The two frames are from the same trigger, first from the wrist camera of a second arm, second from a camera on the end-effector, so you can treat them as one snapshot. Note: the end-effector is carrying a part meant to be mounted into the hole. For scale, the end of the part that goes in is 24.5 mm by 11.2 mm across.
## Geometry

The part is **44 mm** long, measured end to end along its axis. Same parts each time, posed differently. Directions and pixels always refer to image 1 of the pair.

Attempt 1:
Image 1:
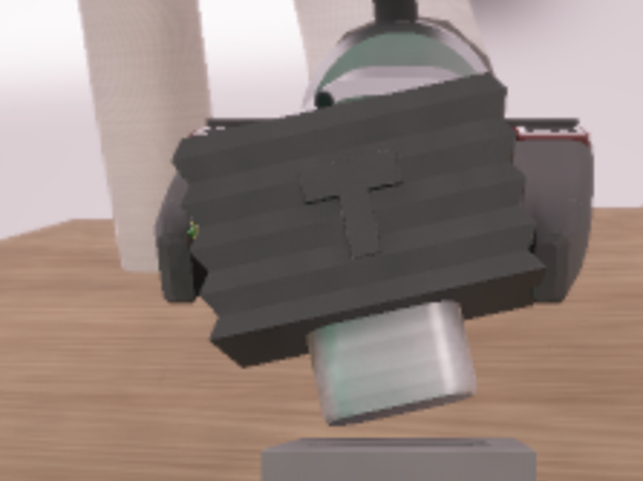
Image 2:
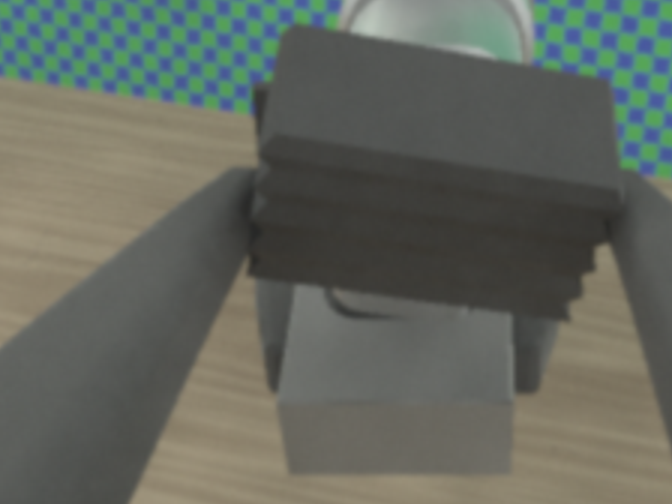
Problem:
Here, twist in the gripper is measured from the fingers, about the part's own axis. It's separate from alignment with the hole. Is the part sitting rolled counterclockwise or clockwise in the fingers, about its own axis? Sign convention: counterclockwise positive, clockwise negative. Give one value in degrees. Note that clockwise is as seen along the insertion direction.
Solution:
-0.9

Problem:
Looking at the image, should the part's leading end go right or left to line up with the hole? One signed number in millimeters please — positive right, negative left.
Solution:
-0.1

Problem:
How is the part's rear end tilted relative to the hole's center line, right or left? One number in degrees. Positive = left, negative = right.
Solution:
+11.7

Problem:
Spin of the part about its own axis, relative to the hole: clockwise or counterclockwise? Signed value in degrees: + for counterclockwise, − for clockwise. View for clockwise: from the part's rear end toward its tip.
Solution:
0.0

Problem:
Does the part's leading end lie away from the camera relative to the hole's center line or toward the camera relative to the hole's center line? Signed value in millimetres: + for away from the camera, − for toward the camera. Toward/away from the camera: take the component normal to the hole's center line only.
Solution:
+5.4

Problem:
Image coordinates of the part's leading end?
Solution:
[401, 409]

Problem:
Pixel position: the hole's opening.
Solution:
[401, 443]

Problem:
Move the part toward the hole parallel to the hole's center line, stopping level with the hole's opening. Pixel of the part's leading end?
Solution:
[401, 442]

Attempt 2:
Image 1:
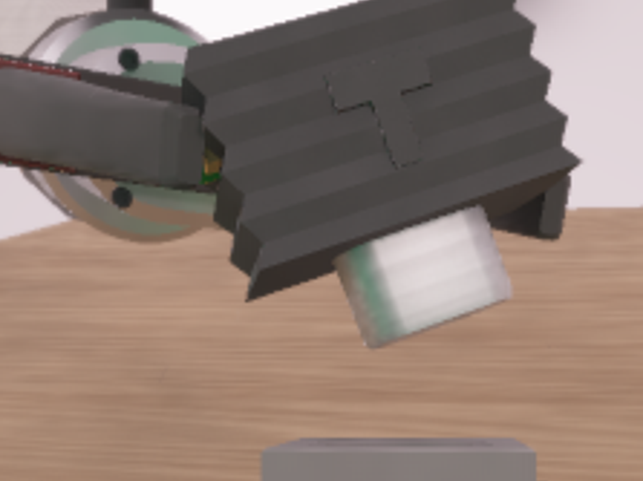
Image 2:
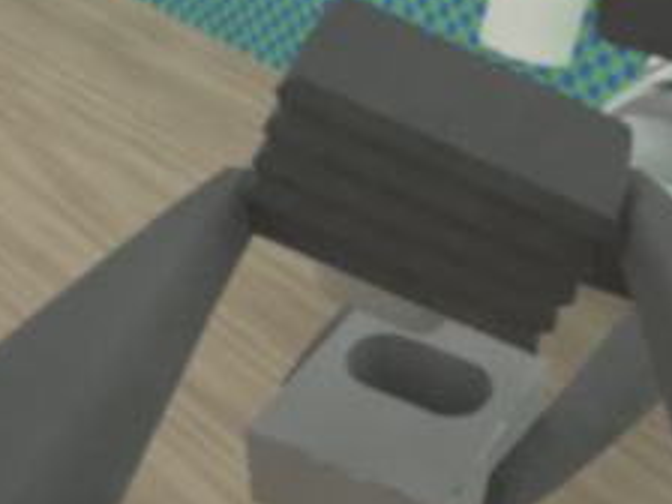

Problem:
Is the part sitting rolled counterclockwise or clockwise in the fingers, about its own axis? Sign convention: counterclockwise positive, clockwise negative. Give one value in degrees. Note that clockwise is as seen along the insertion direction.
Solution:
-12.9

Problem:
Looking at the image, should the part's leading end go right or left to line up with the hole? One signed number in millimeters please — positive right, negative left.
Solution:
-6.2

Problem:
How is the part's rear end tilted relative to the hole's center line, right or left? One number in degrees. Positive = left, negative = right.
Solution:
+20.7

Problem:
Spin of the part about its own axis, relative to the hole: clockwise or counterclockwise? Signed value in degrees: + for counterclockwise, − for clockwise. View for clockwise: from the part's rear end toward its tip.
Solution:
+16.2

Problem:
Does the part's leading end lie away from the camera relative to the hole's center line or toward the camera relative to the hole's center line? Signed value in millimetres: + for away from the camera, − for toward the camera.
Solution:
+2.9

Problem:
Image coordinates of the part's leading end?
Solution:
[441, 323]

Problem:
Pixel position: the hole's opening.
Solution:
[401, 443]

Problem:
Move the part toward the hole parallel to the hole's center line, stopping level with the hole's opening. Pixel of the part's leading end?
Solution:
[441, 442]

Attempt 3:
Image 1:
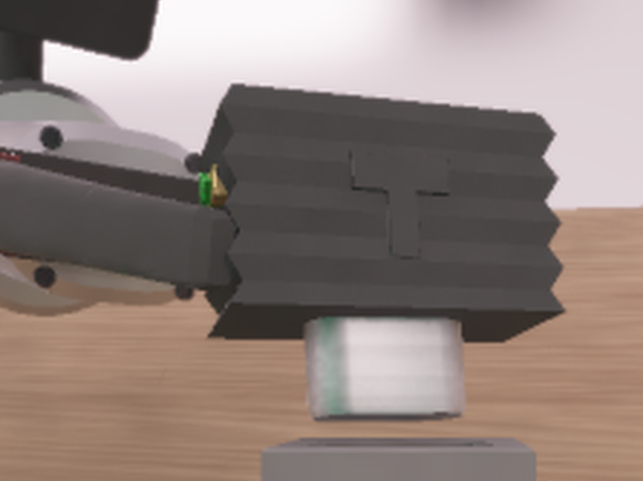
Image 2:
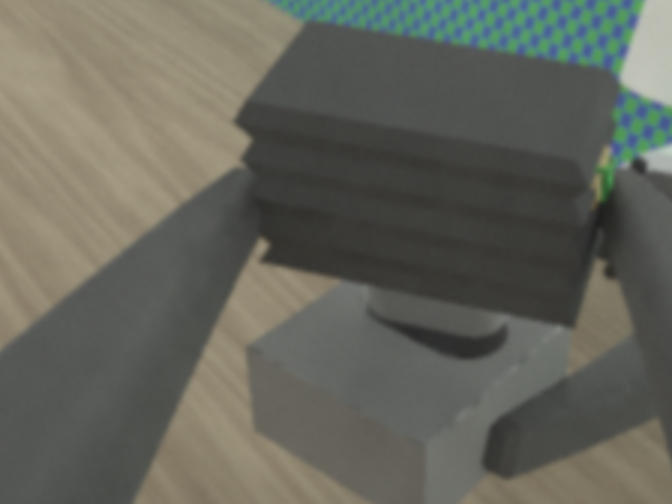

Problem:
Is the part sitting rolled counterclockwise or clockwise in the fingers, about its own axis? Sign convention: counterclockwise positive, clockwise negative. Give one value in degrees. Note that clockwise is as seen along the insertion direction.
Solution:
-16.2

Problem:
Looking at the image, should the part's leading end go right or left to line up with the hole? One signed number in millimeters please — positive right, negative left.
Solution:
+1.8

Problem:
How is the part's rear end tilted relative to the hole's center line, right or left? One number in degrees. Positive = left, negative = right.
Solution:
+2.9

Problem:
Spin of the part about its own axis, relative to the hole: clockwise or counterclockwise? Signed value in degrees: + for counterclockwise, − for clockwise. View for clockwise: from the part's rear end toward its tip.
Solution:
+20.6

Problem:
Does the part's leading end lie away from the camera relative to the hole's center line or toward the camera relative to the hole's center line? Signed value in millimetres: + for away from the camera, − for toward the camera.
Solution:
+1.5

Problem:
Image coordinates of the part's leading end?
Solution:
[388, 417]

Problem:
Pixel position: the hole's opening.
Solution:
[401, 443]

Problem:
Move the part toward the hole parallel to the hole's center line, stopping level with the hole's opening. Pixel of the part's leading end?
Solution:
[388, 443]

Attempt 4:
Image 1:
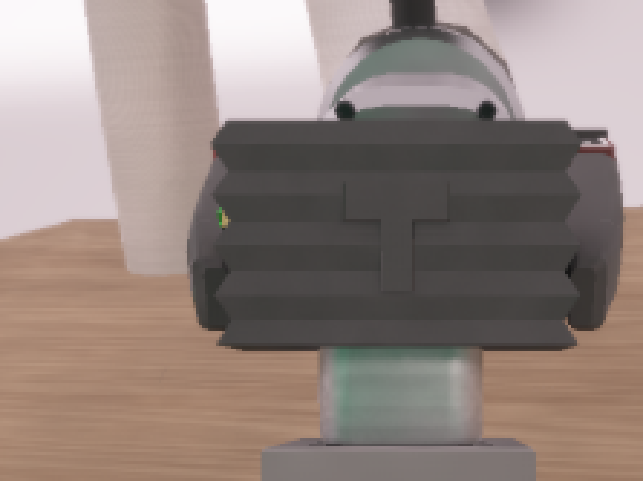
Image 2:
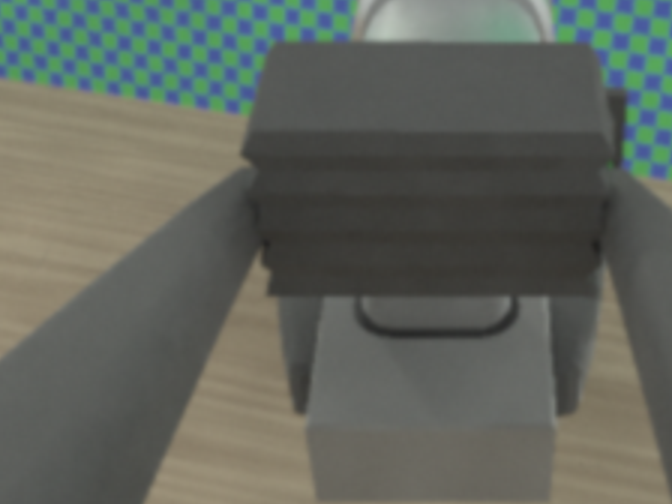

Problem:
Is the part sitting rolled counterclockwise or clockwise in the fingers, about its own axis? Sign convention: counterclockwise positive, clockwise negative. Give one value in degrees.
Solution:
0.0

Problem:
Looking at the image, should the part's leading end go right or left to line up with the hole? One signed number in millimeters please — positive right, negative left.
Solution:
0.0

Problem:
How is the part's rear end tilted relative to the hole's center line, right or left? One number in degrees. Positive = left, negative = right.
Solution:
0.0

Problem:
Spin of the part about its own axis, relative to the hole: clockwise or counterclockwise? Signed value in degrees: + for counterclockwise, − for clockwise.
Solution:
0.0

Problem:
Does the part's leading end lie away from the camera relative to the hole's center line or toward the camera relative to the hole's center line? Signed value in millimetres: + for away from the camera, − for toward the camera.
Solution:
0.0

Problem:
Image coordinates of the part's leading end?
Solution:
[401, 442]

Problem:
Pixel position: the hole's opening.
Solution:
[401, 443]

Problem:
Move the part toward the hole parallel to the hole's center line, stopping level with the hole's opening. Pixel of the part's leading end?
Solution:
[401, 443]

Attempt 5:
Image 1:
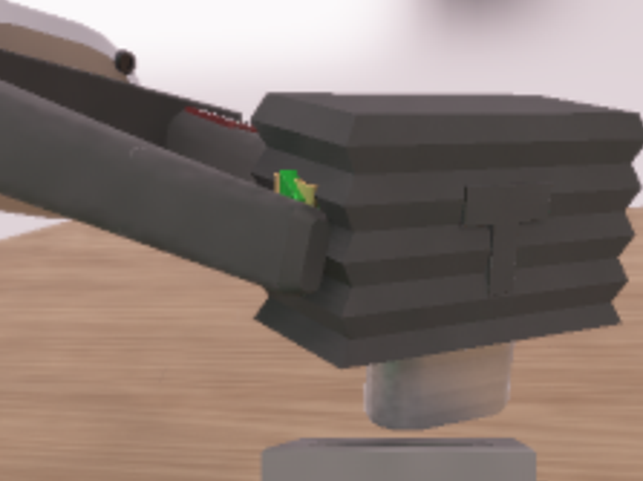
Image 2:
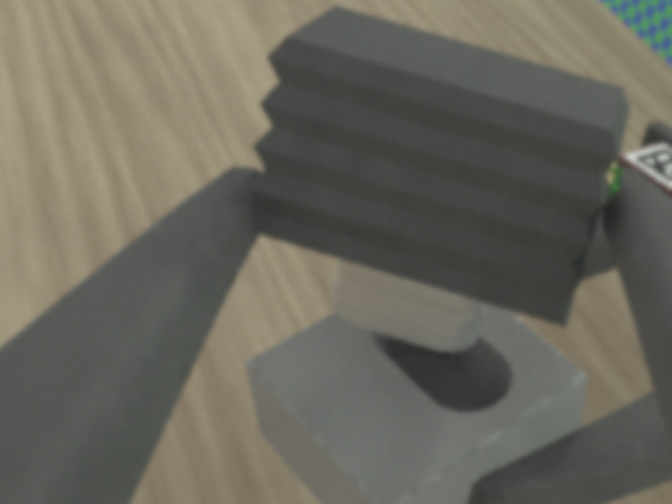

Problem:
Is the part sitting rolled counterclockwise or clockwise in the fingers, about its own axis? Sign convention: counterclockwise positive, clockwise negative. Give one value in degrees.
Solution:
-11.4

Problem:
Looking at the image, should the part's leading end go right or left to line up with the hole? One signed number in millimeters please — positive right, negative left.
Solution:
-5.6

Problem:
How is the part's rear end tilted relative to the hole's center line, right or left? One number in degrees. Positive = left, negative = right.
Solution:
-3.4

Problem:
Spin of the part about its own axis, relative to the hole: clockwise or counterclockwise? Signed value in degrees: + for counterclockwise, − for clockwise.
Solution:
+36.7

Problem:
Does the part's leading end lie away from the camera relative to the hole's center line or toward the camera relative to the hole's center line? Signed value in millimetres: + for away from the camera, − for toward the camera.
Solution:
+3.1

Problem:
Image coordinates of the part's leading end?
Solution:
[437, 411]

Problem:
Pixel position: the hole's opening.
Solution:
[401, 443]

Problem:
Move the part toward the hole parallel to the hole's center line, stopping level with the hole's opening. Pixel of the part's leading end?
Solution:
[437, 442]
